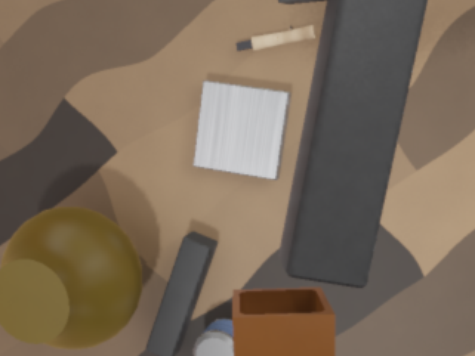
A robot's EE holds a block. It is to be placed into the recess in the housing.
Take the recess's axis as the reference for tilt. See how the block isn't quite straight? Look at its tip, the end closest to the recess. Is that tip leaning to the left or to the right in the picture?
Left
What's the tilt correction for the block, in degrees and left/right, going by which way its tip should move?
12° right
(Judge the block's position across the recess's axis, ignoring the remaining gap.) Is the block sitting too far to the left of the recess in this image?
No
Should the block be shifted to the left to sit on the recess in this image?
Yes
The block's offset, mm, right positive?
7.4 mm
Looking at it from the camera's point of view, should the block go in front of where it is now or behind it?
behind
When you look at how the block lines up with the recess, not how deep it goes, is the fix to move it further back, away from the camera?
Yes
